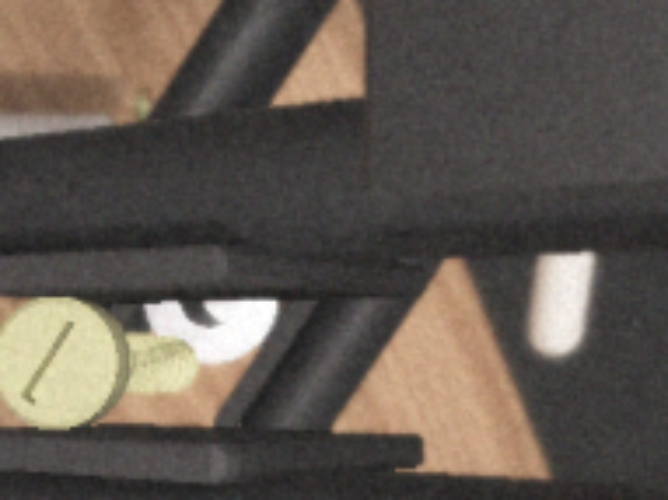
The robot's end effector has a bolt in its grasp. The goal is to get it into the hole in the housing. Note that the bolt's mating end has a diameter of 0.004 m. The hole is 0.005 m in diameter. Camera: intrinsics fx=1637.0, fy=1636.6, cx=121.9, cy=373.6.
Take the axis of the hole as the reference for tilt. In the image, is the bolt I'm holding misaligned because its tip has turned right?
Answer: Yes
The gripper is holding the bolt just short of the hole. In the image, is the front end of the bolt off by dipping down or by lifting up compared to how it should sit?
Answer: down
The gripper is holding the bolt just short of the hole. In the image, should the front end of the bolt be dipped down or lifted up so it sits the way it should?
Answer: up
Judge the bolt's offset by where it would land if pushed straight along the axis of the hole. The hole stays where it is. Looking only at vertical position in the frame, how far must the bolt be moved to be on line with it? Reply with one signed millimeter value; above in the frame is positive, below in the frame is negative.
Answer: +5 mm
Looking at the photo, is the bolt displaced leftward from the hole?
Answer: Yes
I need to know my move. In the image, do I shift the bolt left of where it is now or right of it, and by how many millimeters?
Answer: Right of it, 2 mm
